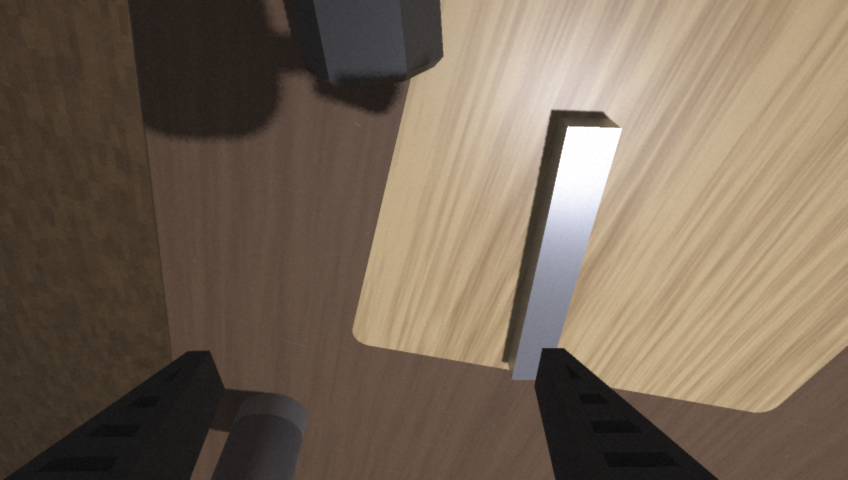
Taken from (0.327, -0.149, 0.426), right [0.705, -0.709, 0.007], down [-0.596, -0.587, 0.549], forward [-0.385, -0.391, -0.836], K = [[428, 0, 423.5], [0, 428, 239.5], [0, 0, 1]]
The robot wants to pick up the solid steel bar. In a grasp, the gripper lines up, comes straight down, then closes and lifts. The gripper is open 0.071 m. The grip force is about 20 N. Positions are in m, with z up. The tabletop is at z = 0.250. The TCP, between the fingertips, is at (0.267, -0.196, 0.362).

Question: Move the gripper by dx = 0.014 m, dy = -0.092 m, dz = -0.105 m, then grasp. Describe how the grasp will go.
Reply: It's held firmly, and lifts cleanly.

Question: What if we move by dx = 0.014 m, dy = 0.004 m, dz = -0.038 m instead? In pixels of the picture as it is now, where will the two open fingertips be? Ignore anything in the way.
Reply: (285, 231) and (538, 229)

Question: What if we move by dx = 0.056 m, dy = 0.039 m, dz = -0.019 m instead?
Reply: (228, 20) and (639, 19)

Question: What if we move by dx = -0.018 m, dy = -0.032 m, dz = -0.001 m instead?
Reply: (290, 454) and (555, 452)

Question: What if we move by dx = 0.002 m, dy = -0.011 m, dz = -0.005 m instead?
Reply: (272, 368) and (568, 366)

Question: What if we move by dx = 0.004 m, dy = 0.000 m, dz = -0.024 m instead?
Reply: (260, 291) and (529, 289)

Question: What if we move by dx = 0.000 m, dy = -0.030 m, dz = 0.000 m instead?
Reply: (324, 425) and (610, 423)

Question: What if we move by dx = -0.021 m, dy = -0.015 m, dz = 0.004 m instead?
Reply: (221, 451) and (508, 449)
